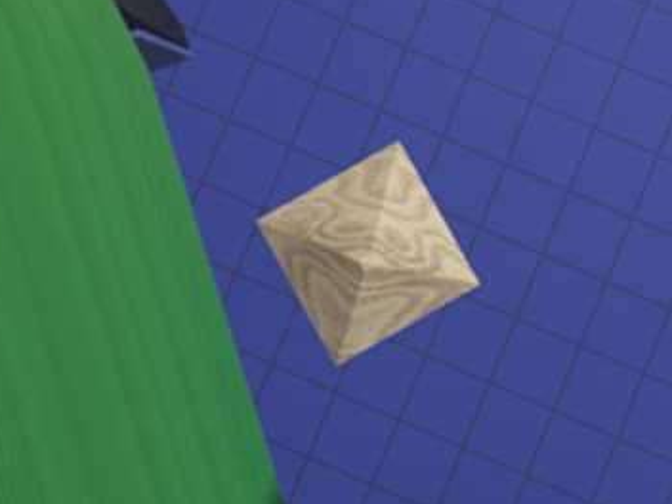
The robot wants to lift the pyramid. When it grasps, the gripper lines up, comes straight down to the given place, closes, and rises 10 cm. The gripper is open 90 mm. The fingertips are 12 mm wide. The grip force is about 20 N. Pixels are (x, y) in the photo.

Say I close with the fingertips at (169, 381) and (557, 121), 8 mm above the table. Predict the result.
It slips out of the fingers as they lift.
